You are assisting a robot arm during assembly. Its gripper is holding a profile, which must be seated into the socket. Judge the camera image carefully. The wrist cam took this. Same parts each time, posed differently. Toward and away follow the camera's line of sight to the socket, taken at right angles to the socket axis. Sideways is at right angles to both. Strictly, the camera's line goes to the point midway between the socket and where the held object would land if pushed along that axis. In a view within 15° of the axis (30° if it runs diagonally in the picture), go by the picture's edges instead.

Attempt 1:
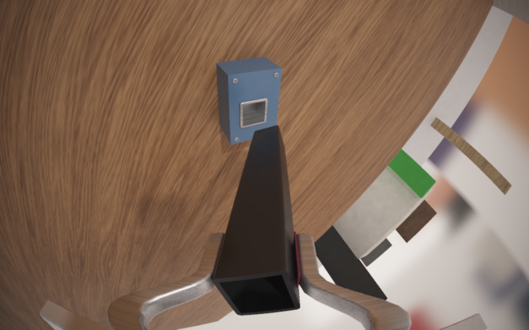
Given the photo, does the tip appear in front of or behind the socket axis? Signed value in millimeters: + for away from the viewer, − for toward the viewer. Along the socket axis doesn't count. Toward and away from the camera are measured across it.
2
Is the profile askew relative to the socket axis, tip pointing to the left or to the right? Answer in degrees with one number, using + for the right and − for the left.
11
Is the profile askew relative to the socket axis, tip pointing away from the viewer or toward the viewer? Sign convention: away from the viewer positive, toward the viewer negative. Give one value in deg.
33
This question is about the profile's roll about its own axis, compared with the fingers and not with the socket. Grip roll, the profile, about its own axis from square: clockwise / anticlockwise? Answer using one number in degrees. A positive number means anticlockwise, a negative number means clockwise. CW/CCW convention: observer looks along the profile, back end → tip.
15
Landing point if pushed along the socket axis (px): x=251, y=117
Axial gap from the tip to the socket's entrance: 35 mm

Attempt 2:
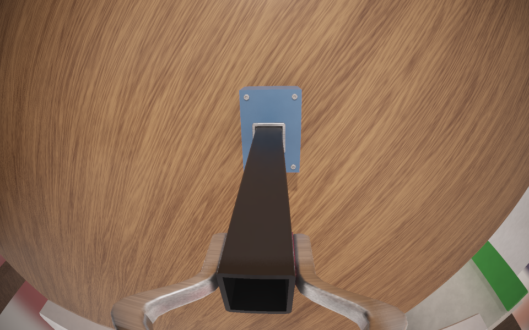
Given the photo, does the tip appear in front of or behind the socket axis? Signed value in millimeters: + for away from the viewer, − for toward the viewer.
0
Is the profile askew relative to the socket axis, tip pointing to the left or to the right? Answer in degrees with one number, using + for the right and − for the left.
0
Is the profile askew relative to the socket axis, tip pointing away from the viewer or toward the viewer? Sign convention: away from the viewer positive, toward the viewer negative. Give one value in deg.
0
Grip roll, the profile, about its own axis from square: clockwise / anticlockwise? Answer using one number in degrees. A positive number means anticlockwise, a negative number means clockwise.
0
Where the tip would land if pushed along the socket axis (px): x=268, y=139
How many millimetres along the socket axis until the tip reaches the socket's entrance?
Hard to tell at this size: probably 0 to 11 mm. A closer look would help.

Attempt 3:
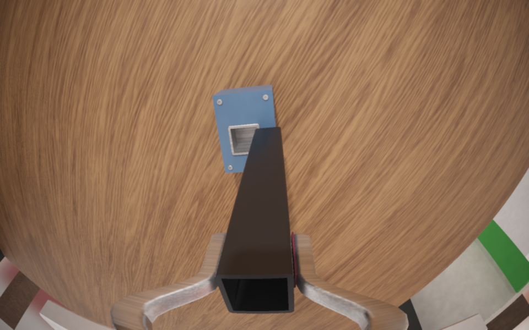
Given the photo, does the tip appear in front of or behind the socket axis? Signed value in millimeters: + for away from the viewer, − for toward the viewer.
-7
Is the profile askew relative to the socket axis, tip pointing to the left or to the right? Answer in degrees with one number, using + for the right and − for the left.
1
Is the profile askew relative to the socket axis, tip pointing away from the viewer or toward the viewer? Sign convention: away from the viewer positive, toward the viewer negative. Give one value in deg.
2
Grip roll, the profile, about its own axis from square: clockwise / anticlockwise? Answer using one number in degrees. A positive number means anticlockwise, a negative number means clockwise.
4
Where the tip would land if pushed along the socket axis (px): x=269, y=136
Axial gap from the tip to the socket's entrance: 7 mm

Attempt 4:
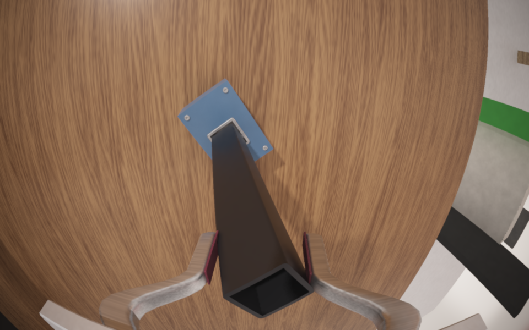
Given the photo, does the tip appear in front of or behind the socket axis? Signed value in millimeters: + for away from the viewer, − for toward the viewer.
-1
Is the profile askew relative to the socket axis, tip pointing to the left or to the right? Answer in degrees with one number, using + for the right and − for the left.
0
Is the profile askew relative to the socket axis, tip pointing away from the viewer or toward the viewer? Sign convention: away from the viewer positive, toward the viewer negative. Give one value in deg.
0
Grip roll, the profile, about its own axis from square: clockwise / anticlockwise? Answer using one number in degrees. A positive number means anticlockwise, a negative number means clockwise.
31
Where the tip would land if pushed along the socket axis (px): x=228, y=138
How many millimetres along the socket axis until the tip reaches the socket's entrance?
Hard to tell at this size: probably 0 to 15 mm. A closer look would help.

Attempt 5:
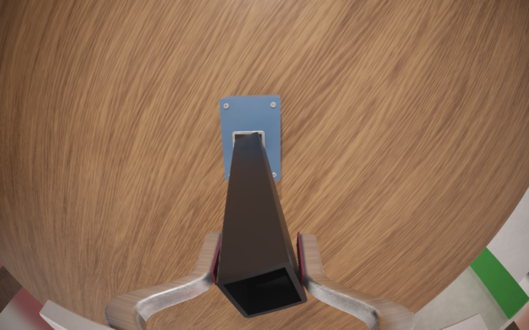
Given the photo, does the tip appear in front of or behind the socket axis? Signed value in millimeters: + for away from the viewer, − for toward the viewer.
-1
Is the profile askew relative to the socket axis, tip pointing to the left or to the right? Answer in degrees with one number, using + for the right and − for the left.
-7
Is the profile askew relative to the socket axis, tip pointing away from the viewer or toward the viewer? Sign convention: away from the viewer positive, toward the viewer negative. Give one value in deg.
2
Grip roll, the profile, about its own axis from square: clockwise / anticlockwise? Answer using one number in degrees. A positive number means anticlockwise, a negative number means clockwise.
19
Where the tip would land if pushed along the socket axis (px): x=250, y=146
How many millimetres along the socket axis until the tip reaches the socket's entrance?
Hard to tell at this size: probably 0 to 12 mm. A closer look would help.

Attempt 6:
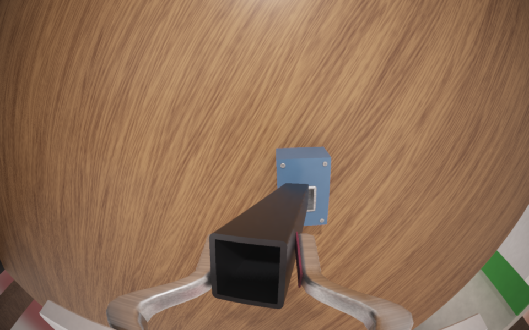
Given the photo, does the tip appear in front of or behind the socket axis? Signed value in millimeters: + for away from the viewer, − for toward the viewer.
-14
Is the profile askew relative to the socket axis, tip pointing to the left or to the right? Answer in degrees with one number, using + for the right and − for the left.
6
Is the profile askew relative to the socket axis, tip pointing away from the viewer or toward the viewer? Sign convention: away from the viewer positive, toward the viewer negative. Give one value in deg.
21
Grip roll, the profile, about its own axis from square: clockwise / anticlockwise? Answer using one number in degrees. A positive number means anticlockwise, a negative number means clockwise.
-2
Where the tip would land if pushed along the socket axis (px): x=294, y=186
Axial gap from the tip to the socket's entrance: 16 mm

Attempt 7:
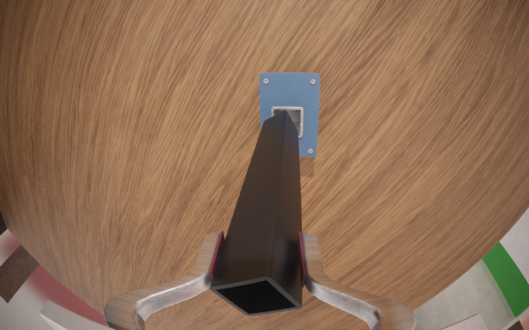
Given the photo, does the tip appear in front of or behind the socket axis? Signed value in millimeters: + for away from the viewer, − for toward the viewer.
1
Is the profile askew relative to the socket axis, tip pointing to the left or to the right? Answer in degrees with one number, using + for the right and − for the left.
-1
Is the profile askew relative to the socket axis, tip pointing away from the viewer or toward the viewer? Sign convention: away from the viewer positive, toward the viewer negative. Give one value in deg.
-4
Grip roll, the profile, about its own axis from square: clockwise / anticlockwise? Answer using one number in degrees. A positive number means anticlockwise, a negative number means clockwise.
30
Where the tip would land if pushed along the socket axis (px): x=281, y=122
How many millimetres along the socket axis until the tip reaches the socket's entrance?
Hard to tell at this size: probably 1 to 21 mm. A closer look would help.
